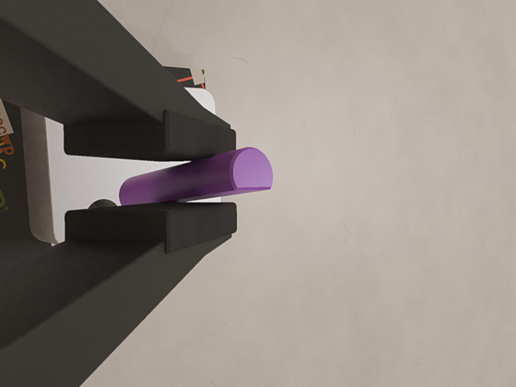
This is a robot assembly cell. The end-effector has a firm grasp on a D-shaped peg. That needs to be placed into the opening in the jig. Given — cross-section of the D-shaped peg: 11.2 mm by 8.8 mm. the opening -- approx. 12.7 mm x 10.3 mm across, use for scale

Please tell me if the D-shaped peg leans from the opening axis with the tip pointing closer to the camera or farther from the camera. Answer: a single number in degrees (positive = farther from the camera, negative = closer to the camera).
+1
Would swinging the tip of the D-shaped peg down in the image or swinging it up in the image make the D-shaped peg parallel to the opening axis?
Up
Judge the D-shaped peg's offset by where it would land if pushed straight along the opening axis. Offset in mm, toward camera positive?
9 mm
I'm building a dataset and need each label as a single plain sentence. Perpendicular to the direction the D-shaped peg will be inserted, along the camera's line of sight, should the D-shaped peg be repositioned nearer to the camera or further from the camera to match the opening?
It should be repositioned further from the camera.
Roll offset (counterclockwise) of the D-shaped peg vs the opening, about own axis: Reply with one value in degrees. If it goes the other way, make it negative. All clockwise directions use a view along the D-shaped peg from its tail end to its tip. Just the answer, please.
-4
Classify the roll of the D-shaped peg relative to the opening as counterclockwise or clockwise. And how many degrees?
Clockwise, 4°
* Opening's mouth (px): (103, 217)
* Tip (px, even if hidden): (137, 196)
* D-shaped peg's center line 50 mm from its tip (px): (245, 175)
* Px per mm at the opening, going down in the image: 2.9
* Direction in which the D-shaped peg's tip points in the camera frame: [-0.65, 0.10, 0.75]
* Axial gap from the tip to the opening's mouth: 42 mm
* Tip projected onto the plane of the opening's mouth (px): (81, 193)
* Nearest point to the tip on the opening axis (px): (162, 224)
